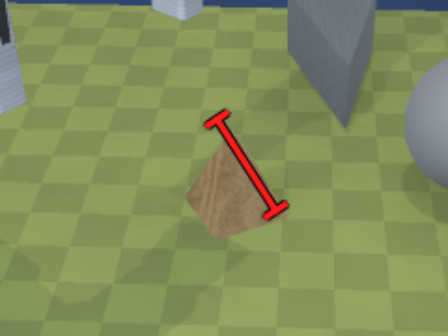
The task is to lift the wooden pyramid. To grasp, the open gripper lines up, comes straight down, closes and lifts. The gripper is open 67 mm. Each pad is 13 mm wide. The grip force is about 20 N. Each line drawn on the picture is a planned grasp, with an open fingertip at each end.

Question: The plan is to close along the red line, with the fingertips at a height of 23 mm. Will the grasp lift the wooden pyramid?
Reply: Yes
